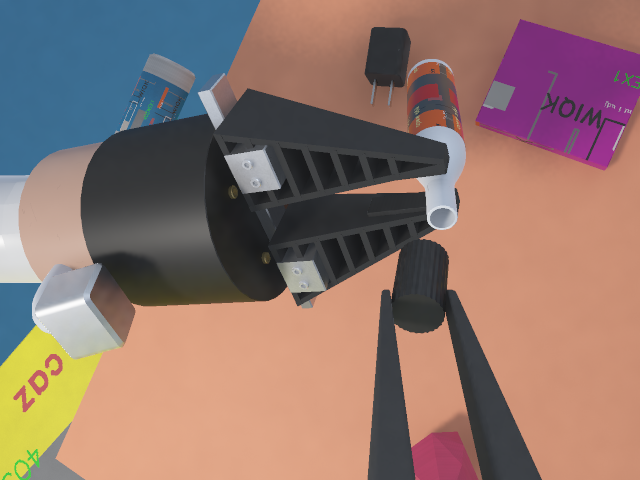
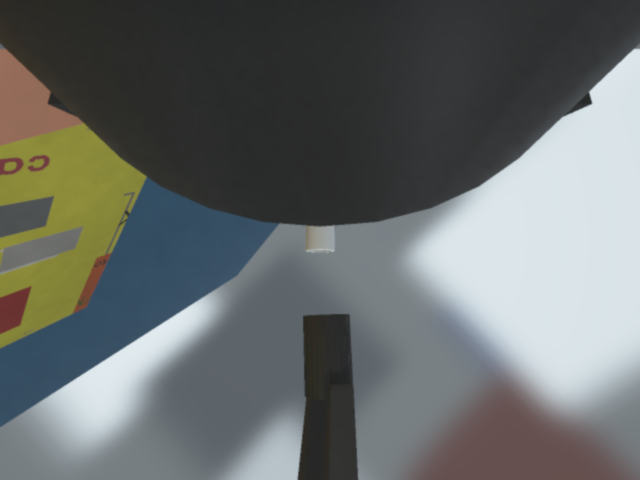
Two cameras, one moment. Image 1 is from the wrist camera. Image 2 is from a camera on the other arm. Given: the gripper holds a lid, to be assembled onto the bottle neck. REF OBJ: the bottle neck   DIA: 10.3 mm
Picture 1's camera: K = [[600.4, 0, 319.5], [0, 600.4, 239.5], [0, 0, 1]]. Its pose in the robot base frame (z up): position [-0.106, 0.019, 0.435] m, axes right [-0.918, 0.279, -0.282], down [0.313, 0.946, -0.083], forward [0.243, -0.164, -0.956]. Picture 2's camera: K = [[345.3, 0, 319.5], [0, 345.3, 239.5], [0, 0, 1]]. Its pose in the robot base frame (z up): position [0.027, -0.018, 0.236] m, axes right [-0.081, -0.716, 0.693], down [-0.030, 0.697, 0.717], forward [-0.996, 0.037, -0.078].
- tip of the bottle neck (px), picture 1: (442, 218)
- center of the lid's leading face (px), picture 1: (423, 258)
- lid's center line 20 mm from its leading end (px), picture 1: (418, 302)
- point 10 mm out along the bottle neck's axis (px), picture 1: (444, 236)
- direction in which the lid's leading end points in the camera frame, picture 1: [0.21, -0.61, 0.76]
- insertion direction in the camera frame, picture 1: [0.11, -0.62, 0.78]
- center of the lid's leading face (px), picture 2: (326, 314)
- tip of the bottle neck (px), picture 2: (319, 251)
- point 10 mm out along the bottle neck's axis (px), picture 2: (319, 279)
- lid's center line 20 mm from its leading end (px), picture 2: (328, 379)
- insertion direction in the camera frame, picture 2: [0.00, -0.99, 0.13]
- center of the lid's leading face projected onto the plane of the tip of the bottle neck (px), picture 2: (326, 249)
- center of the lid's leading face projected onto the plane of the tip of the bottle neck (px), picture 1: (421, 217)

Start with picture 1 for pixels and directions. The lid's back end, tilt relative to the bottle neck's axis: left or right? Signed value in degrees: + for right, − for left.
-6

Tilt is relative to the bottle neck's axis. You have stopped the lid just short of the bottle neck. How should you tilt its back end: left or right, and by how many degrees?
Right, 6°

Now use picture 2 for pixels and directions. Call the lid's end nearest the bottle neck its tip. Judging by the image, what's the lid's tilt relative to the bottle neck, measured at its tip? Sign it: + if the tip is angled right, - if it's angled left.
-2°

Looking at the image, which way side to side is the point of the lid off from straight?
Left
